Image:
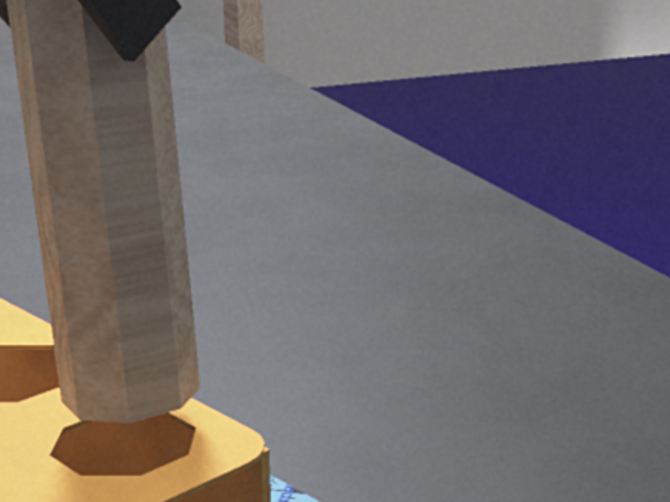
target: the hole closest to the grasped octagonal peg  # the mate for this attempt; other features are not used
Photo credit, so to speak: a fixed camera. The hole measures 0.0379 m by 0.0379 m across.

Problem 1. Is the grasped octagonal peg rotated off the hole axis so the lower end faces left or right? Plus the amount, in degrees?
right, 2 deg
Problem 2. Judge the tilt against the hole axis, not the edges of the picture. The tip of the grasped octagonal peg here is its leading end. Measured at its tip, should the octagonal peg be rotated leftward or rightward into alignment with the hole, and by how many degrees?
Leftward, 2°
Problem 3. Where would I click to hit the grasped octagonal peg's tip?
(131, 394)
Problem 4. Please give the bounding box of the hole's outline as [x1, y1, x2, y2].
[51, 409, 195, 476]
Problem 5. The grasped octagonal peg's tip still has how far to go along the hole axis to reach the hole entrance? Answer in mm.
9.6 mm
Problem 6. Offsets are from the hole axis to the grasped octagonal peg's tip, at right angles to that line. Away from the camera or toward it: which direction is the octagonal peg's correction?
Toward the camera.
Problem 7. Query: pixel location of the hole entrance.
(124, 441)
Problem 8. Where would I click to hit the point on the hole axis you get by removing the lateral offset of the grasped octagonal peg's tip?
(121, 410)
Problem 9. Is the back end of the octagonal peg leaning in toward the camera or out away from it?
away
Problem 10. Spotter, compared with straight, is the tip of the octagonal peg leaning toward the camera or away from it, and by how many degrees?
Toward the camera, 4°
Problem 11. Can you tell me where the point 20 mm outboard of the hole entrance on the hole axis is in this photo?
(118, 376)
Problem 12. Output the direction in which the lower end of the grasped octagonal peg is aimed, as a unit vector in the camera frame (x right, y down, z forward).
[0.04, 0.95, 0.31]
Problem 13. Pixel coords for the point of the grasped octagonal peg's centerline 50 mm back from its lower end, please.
(111, 223)
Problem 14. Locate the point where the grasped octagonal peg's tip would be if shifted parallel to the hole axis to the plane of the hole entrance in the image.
(134, 425)
